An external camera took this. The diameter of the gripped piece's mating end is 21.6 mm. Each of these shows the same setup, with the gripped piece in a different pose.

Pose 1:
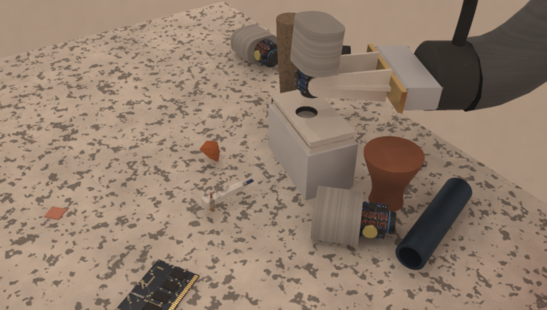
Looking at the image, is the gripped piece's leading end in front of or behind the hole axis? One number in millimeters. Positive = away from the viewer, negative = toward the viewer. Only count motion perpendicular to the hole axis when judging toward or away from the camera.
-1.5
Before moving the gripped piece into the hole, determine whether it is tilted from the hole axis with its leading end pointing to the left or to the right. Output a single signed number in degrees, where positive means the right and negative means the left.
-4
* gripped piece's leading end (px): (310, 93)
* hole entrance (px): (306, 112)
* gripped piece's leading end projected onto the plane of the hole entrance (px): (309, 113)
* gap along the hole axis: 24.2 mm

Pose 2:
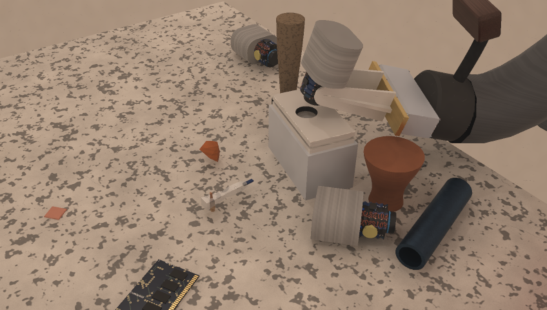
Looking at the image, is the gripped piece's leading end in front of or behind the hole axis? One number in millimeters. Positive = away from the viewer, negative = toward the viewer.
+1.5
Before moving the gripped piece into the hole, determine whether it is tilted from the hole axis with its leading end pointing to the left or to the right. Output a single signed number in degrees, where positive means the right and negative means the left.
-16
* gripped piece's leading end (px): (312, 100)
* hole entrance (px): (306, 112)
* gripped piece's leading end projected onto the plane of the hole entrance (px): (312, 111)
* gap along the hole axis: 14.5 mm

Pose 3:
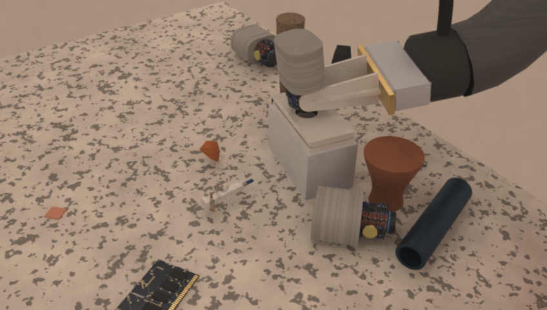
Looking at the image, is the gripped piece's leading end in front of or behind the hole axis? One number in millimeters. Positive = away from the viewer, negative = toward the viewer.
+4.1
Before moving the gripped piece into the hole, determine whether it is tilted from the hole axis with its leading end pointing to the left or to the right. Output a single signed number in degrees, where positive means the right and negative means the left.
+8
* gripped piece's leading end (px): (305, 107)
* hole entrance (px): (306, 112)
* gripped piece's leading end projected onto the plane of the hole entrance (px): (304, 109)
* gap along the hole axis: 3.0 mm

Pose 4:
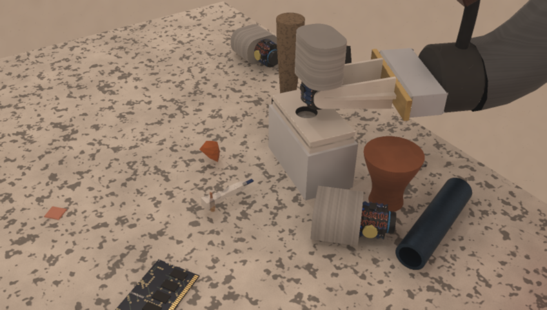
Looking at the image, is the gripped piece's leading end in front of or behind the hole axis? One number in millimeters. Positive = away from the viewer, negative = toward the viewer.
-2.1
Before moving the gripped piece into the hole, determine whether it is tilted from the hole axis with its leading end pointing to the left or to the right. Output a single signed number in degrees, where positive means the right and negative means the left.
0
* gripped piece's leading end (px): (316, 104)
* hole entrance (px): (306, 112)
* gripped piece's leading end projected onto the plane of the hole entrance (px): (316, 113)
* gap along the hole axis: 11.4 mm

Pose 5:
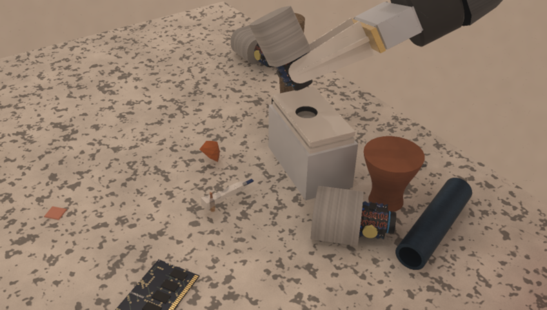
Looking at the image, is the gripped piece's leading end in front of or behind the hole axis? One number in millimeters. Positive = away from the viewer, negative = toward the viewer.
-5.3
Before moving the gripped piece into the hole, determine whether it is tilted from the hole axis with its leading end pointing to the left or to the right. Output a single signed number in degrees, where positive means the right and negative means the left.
+28
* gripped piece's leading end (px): (303, 85)
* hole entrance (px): (306, 112)
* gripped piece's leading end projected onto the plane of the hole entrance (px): (302, 114)
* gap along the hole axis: 35.0 mm

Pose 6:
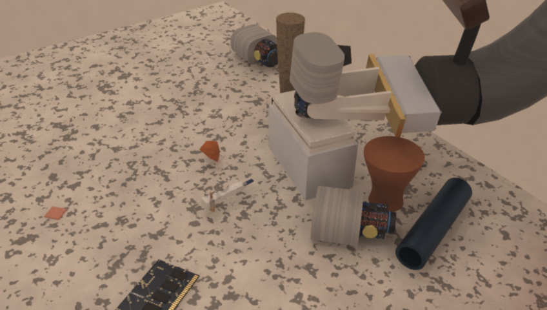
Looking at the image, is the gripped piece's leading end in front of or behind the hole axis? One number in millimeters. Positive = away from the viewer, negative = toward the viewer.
-9.4
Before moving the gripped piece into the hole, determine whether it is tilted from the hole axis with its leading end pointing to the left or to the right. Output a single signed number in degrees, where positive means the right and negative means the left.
-4
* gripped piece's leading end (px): (309, 111)
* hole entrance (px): (306, 112)
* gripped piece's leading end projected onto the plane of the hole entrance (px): (309, 117)
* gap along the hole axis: 6.9 mm
